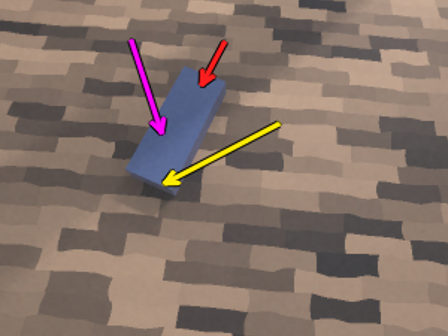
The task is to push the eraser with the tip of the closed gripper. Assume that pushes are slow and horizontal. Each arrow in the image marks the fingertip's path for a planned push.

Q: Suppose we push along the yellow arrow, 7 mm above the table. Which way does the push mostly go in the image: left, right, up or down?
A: left

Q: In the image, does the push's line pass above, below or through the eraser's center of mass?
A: Below it

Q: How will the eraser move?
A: It slides, and turns clockwise by about 15° (seen from above).
